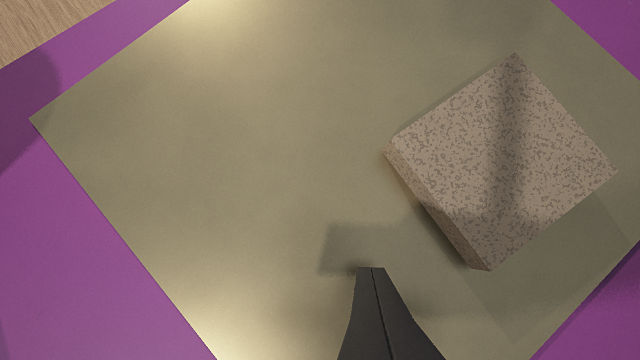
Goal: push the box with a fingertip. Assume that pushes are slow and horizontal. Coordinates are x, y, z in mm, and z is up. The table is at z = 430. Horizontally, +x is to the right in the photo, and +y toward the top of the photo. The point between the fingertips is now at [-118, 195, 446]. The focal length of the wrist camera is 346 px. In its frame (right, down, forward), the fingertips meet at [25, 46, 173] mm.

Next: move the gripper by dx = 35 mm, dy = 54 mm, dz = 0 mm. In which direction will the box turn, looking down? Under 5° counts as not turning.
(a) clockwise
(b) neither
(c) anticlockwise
a

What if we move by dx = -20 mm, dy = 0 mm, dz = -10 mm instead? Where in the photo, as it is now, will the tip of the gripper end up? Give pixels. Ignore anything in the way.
[328, 270]

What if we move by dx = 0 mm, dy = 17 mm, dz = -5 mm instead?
[367, 238]

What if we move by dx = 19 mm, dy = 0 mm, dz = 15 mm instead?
[416, 274]
